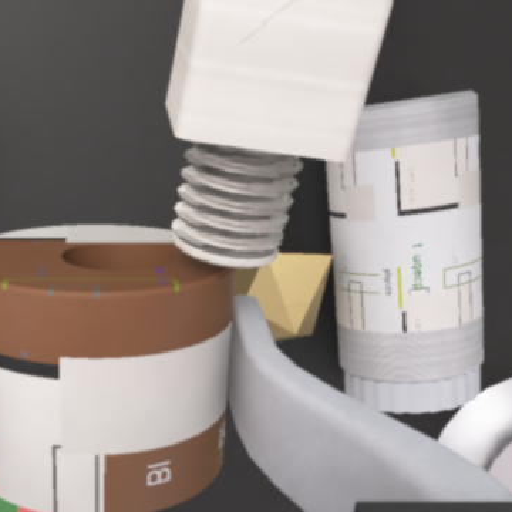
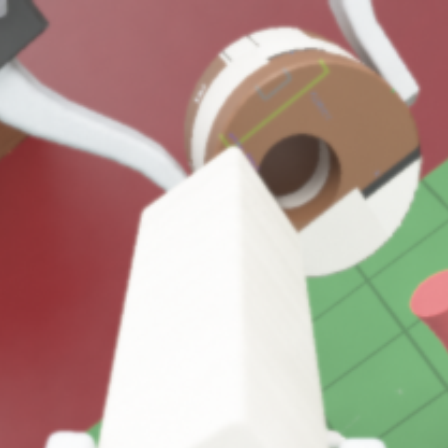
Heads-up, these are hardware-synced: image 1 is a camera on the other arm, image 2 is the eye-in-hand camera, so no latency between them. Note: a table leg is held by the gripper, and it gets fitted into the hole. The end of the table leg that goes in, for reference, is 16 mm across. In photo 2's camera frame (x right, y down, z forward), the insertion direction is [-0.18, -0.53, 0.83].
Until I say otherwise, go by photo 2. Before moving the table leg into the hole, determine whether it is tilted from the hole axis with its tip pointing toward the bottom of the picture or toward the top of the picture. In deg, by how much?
2° down

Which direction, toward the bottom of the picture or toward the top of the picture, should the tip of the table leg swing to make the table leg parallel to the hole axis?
up

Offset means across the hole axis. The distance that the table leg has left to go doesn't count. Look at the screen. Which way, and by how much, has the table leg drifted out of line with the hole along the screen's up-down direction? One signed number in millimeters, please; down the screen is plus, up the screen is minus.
+3.1 mm
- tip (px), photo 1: (223, 247)
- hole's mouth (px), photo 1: (117, 255)
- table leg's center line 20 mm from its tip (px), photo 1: (255, 104)
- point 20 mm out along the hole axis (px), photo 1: (119, 120)
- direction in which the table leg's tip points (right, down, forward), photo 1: [-0.13, 0.87, 0.48]
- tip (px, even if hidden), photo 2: (221, 203)
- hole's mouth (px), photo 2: (299, 178)
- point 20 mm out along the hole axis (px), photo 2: (325, 209)
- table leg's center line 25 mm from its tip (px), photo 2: (221, 241)
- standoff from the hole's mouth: 3.1 mm
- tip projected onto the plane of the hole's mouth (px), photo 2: (219, 198)
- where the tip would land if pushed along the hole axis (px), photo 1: (221, 267)

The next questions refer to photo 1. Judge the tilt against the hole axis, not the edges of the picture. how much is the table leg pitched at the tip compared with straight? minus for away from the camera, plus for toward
-7°

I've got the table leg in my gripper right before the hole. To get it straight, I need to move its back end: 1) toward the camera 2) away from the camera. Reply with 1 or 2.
2
